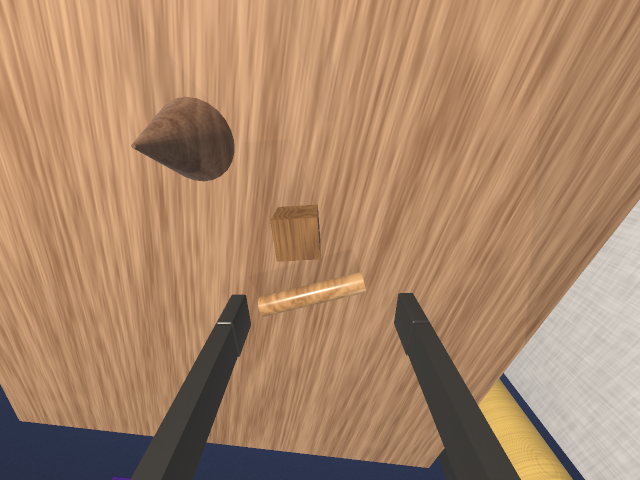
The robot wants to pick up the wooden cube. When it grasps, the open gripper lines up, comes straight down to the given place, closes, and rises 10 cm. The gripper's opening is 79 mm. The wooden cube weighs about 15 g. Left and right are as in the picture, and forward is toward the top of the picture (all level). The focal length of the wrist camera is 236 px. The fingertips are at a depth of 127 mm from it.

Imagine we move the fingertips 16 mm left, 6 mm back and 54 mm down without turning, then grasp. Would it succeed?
No

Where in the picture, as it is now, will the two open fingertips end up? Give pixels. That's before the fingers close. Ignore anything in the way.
(248, 268) and (353, 267)

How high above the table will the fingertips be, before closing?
15 mm

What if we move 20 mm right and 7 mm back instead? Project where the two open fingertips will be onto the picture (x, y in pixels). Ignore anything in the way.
(286, 320) and (430, 319)

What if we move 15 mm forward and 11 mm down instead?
(251, 274) and (393, 273)

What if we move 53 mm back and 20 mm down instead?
(266, 349) and (377, 348)

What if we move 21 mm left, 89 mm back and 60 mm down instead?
(255, 340) and (340, 340)

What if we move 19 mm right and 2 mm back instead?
(284, 313) and (430, 311)

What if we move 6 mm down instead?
(252, 302) and (392, 301)

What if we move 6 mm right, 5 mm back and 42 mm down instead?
(274, 276) and (385, 274)
